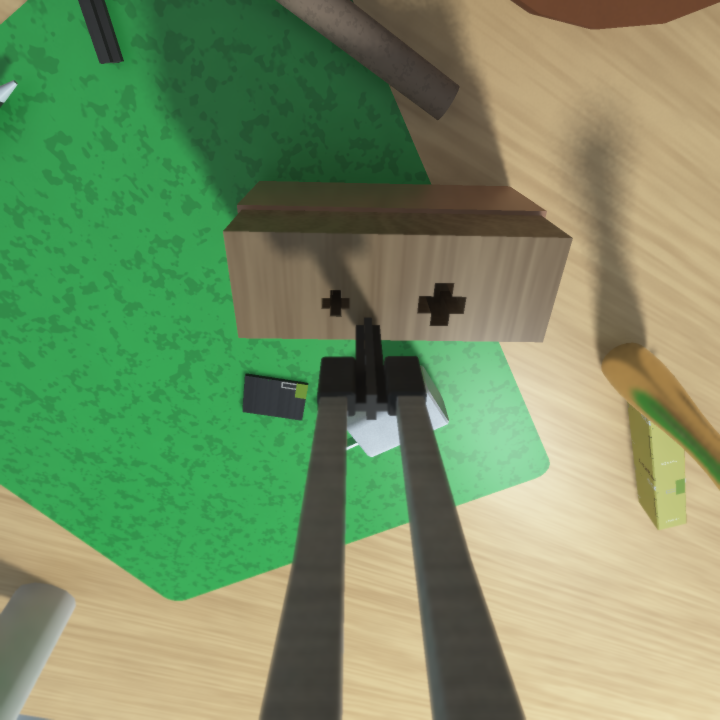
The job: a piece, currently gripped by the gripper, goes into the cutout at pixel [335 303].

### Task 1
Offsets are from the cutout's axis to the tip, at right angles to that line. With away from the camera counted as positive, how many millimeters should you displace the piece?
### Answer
-7.6 mm
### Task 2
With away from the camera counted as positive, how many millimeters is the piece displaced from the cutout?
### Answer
7.6 mm
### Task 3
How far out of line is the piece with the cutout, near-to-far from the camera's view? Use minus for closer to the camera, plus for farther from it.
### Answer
+7.6 mm
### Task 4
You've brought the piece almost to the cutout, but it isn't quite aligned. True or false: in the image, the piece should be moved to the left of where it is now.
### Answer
True
